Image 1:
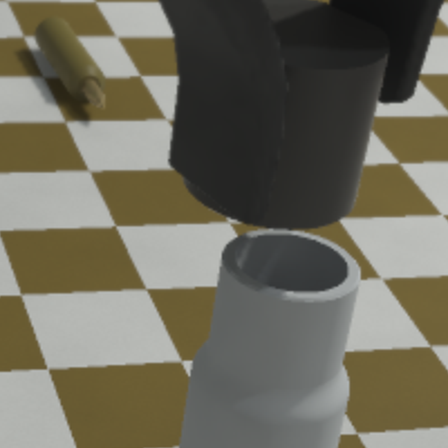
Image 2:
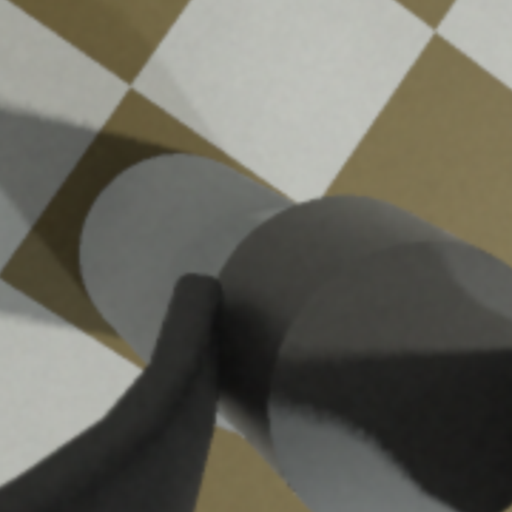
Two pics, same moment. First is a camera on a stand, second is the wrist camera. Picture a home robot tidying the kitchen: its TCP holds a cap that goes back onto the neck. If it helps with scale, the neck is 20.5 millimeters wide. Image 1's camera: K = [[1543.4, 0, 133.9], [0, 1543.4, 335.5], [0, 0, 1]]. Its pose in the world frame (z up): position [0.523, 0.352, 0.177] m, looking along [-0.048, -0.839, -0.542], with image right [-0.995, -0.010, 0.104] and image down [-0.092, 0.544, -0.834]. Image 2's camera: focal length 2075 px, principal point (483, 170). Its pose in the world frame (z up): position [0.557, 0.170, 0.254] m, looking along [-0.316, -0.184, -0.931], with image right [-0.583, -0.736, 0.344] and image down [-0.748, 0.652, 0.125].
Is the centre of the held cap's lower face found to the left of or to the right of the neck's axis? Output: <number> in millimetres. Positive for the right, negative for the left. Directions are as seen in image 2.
-1.3

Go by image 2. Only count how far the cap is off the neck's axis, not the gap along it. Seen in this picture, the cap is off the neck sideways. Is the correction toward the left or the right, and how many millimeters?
Toward the right, 1.3 mm

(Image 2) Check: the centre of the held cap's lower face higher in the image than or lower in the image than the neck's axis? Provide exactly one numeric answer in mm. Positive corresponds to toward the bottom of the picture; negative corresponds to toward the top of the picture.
-5.2

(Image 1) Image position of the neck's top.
(291, 262)

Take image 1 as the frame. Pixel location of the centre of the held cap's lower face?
(268, 186)

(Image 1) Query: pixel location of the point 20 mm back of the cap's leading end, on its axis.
(292, 57)

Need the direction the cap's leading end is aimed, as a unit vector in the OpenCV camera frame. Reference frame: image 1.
[-0.12, 0.83, 0.55]

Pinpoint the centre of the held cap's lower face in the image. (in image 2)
(338, 331)

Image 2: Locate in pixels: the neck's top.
(320, 361)

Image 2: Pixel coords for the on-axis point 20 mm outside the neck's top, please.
(382, 410)

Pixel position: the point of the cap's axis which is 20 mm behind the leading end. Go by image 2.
(406, 384)

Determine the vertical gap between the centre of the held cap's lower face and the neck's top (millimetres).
10.7 mm

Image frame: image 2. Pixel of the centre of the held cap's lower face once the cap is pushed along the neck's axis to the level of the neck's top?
(306, 309)

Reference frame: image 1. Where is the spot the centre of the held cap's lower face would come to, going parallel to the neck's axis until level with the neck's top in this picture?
(257, 251)
